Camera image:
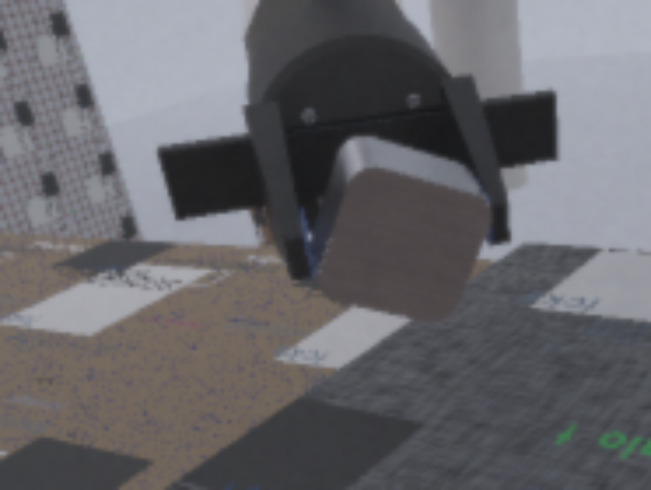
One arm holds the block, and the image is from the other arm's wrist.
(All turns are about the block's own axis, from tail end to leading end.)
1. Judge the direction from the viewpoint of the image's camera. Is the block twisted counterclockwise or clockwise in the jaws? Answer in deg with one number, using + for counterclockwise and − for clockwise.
-26

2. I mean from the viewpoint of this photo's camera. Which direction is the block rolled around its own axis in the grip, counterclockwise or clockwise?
Clockwise

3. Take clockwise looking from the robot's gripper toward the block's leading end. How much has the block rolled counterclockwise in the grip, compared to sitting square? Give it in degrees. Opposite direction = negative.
+26

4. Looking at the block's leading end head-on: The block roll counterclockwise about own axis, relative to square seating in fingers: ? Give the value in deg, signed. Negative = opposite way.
-26
